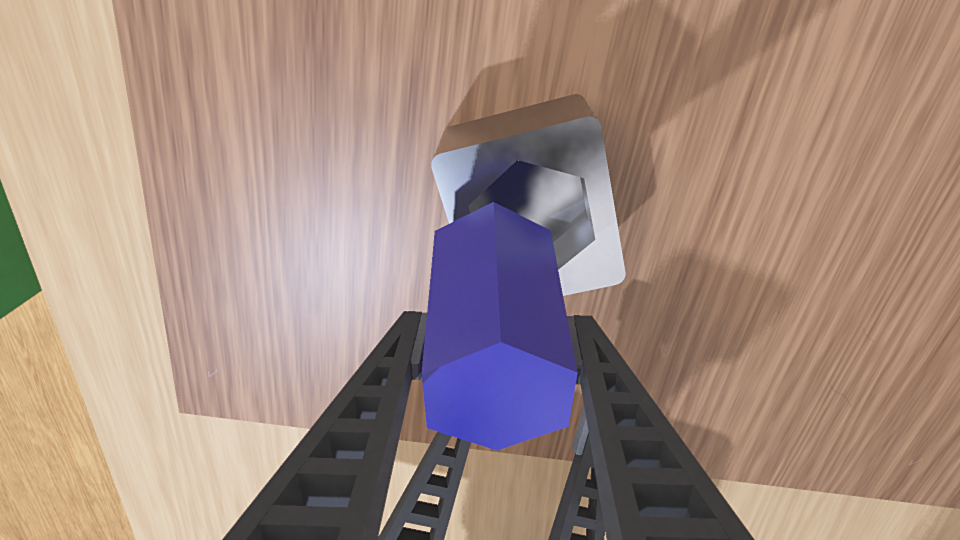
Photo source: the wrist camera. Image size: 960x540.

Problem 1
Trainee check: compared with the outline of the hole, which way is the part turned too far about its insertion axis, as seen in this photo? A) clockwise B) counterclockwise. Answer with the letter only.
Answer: A
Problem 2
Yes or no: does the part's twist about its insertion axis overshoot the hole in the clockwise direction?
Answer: Yes
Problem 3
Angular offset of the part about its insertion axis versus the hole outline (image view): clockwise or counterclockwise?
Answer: clockwise
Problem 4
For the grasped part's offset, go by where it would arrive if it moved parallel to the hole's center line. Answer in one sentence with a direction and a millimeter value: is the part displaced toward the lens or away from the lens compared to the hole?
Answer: It is displaced 6.1 mm away from the lens.
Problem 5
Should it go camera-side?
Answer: Yes.
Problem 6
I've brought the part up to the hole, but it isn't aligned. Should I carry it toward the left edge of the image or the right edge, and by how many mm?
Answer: The right edge, 12.0 mm
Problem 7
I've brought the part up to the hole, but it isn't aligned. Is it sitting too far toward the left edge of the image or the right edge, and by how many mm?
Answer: The left edge, 12.0 mm
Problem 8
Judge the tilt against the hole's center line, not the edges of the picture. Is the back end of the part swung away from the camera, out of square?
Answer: Yes
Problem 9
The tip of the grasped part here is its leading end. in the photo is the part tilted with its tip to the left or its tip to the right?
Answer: left
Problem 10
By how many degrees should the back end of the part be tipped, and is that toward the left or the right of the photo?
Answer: 2.2°, toward the left.
